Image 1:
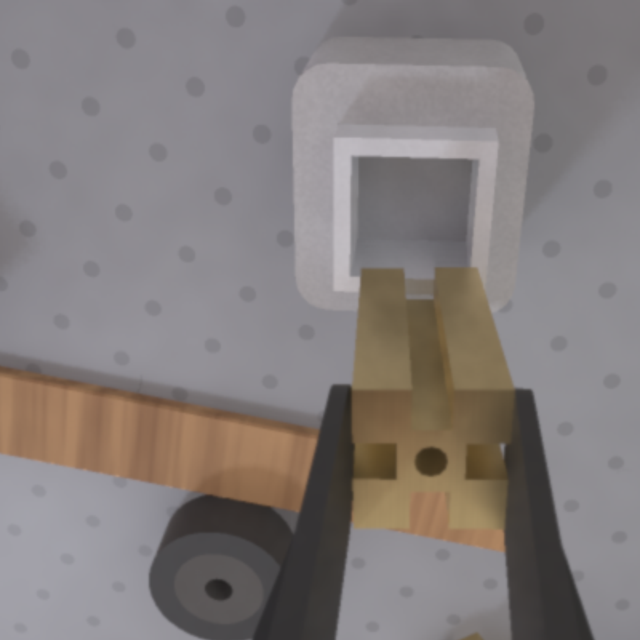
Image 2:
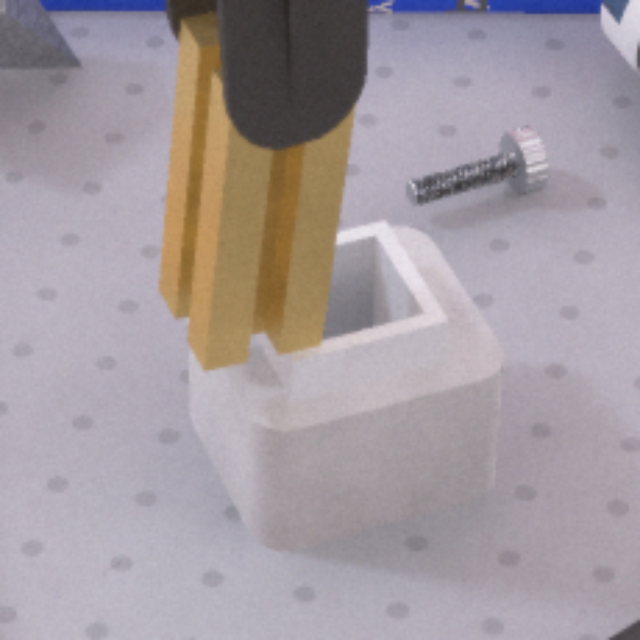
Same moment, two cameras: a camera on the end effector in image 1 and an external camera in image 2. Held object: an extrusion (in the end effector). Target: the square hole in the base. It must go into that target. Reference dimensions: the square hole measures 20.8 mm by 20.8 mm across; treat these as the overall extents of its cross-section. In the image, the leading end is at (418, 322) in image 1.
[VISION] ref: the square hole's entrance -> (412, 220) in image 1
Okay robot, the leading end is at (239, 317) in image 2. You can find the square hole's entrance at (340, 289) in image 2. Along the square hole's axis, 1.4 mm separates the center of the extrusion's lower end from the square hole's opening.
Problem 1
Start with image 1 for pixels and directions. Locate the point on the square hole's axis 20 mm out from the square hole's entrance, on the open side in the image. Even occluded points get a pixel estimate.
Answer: (409, 262)

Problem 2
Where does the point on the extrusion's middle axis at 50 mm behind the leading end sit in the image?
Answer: (430, 450)

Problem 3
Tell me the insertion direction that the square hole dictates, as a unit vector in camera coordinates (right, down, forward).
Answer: [0.08, -0.53, 0.85]

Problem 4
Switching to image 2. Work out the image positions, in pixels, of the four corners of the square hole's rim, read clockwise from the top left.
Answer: (257, 265), (375, 234), (425, 313), (303, 345)

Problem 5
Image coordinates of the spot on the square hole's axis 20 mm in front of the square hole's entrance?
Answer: (342, 192)

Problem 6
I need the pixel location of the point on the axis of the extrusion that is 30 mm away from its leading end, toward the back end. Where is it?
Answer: (255, 170)

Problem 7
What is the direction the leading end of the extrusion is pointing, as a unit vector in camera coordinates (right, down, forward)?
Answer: [-0.04, 0.66, 0.75]

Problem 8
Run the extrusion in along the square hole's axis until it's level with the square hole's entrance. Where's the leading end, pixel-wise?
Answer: (239, 324)

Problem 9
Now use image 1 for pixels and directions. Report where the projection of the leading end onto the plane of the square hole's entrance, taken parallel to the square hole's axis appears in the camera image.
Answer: (418, 319)

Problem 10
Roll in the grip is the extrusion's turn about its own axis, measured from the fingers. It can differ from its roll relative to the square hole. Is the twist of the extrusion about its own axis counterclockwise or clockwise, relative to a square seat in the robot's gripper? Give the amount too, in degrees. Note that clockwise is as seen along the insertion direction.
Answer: 0 degrees

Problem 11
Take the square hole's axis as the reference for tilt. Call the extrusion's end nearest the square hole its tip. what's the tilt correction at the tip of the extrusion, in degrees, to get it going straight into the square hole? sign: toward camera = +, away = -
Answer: +5°

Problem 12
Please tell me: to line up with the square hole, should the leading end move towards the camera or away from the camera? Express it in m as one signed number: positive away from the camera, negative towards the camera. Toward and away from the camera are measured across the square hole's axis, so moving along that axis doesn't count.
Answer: -0.0181

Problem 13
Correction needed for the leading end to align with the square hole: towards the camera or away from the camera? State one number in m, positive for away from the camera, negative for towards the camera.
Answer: -0.0181
